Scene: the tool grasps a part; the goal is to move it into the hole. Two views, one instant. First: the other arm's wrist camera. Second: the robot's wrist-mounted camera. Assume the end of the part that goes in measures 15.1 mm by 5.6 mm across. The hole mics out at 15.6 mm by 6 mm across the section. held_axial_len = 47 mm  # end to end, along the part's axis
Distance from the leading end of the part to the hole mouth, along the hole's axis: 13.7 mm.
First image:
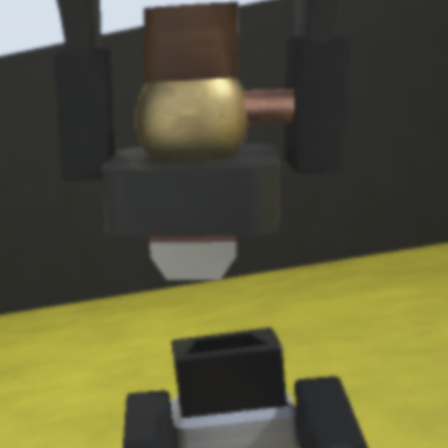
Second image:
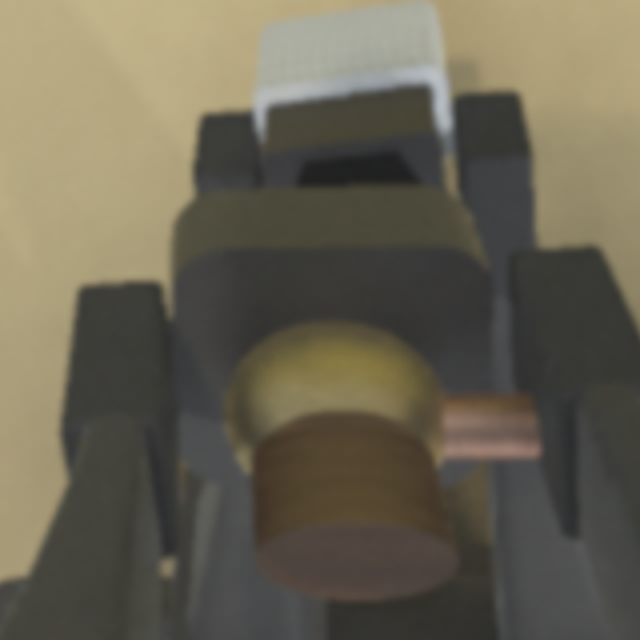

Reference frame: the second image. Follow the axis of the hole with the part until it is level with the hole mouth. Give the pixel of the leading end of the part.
(315, 182)
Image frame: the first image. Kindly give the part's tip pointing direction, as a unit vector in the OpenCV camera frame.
[0.06, 0.96, 0.29]
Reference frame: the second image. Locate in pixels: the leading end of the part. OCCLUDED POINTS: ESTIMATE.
(312, 248)
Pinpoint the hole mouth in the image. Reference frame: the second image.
(353, 180)
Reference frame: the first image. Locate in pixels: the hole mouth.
(224, 342)
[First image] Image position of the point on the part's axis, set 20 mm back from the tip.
(192, 168)
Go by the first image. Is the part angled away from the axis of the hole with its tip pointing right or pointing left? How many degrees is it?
5° left
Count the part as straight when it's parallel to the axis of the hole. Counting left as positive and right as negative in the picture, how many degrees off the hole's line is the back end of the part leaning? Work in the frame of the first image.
-5°
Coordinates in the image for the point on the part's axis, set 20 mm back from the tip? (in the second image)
(327, 357)
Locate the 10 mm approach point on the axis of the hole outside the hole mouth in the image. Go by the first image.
(219, 292)
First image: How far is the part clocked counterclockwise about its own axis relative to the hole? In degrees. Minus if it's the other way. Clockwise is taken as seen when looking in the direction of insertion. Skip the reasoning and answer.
-10
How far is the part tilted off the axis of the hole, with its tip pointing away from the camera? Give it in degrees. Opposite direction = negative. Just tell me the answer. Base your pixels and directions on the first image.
-1
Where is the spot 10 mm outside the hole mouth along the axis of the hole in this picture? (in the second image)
(353, 227)
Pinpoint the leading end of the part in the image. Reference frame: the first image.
(194, 276)
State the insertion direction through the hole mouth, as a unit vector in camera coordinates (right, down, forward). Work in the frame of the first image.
[0.15, 0.94, 0.29]
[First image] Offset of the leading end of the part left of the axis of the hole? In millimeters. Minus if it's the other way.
+4.3
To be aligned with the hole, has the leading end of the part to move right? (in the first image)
yes
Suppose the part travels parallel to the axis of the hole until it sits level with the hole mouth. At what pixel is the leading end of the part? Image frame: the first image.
(201, 344)
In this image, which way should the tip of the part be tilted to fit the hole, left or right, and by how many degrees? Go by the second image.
Right, 5 degrees
